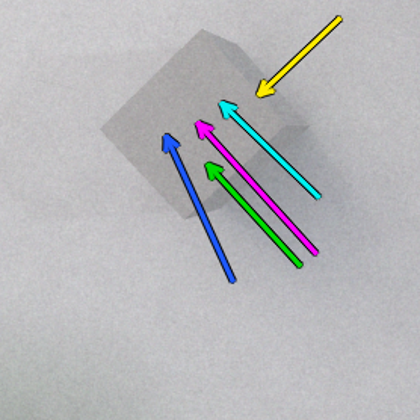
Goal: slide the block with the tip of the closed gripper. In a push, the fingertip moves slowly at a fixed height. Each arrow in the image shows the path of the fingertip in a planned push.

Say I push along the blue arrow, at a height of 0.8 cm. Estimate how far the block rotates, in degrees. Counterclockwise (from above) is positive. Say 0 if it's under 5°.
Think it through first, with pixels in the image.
The push goes from (232, 280) to (166, 136).
In the image, it goes mostly up.
The center of mass is at (212, 127). Projected to the push's height, it's at (223, 128).
The push's line passes left of the center of mass.
Pushing up, left of the center of mass, turns it clockwise.
Answer: -44
